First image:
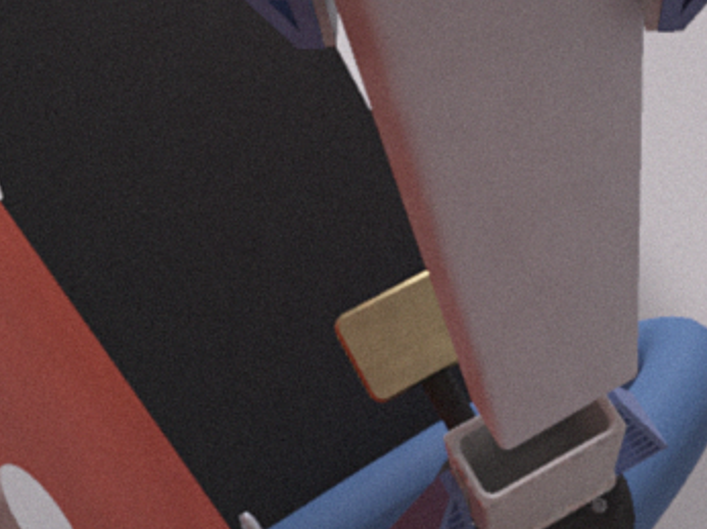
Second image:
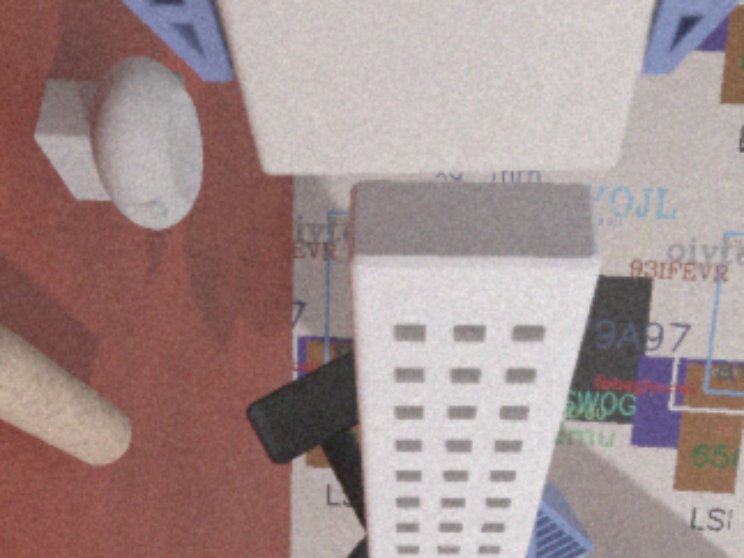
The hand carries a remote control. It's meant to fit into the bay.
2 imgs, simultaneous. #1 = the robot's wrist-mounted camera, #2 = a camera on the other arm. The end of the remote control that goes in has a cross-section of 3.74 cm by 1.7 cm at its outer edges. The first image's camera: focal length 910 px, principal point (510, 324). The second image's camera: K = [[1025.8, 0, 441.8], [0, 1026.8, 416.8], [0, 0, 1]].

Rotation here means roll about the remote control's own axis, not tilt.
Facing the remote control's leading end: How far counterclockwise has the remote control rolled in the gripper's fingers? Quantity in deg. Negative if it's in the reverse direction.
-27
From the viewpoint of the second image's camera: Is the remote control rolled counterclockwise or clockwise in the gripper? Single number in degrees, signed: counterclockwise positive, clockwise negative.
-27
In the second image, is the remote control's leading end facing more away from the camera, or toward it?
Toward
